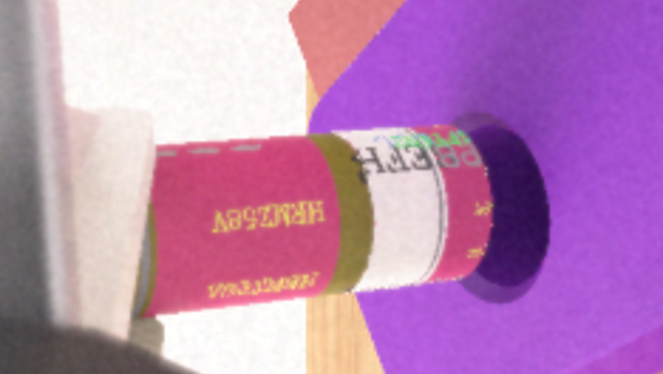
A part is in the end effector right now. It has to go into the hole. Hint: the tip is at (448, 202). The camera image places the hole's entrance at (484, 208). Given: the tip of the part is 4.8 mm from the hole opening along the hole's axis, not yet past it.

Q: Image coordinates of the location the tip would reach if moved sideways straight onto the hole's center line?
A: (456, 214)

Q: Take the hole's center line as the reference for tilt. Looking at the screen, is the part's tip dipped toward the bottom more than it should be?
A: Yes

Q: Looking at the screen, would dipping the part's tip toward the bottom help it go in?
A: No

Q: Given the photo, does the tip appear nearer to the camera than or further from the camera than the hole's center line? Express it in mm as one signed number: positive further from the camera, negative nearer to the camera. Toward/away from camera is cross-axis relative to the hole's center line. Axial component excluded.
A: 1.1

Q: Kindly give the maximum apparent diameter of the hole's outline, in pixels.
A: 164

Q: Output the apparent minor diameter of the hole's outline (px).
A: 101

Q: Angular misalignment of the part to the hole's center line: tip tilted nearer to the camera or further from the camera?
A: nearer

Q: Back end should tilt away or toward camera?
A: toward

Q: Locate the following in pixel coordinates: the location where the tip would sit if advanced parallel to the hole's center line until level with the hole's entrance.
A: (477, 197)

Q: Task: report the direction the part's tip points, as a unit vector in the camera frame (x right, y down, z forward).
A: [0.91, -0.11, 0.39]

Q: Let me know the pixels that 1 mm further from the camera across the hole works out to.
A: 4.6

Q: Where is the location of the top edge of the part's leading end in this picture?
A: (439, 125)

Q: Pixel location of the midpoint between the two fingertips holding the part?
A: (103, 229)

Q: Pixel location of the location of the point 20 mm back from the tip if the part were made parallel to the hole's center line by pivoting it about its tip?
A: (323, 226)

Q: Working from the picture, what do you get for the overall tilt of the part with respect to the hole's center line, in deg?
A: 6
